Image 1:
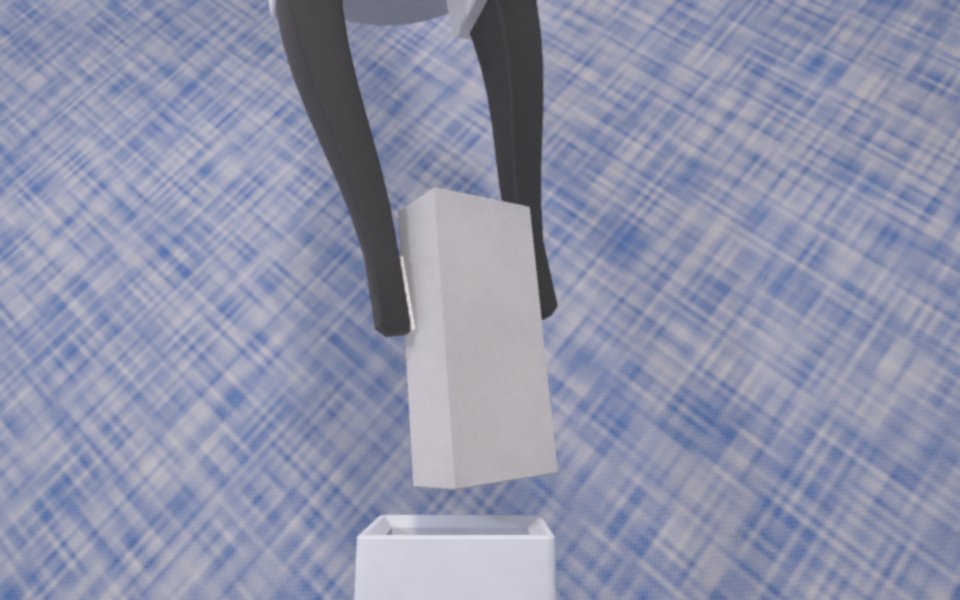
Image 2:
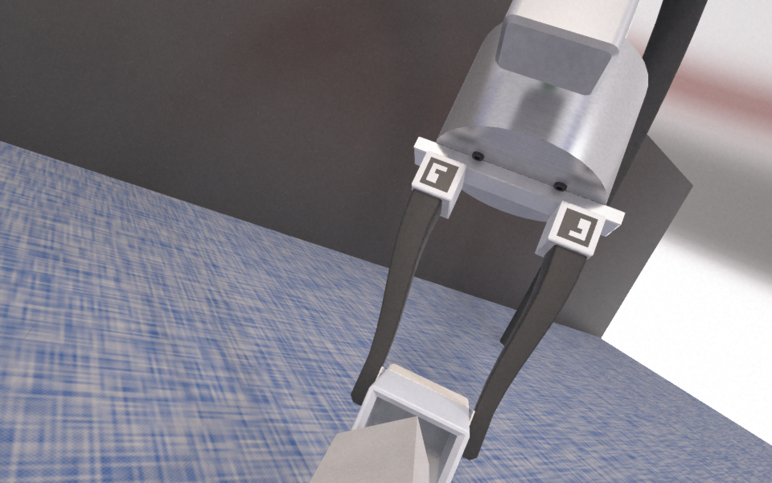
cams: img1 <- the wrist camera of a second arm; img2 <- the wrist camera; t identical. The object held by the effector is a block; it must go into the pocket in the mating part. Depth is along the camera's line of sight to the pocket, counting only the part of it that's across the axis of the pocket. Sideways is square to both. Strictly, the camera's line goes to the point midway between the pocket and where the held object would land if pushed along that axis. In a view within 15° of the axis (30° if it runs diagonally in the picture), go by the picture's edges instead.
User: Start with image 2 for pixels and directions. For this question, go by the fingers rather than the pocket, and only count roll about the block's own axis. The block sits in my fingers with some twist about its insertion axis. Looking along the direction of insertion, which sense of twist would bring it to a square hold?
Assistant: Clockwise

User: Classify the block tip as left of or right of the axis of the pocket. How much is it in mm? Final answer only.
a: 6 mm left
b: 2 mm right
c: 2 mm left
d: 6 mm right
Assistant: a

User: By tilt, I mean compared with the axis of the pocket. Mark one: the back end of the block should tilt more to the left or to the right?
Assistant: left

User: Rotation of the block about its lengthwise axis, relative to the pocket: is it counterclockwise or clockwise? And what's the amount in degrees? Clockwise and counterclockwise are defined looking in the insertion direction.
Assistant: counterclockwise, 36.7°

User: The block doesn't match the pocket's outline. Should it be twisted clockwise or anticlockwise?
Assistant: clockwise

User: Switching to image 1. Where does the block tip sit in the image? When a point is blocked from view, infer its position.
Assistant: [486, 479]

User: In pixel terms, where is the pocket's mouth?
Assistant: [458, 524]

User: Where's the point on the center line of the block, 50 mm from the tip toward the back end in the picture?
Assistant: [467, 247]

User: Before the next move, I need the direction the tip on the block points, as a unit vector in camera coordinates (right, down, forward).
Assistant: [0.08, 0.98, -0.21]

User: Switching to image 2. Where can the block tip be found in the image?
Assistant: [382, 448]

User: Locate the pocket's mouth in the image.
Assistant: [405, 443]

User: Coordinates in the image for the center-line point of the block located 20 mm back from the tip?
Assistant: [375, 476]

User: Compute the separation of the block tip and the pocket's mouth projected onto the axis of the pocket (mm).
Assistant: 8 mm

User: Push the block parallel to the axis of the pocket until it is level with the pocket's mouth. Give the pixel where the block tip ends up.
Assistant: [387, 439]

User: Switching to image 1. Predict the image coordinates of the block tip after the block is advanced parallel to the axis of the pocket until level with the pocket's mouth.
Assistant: [486, 523]
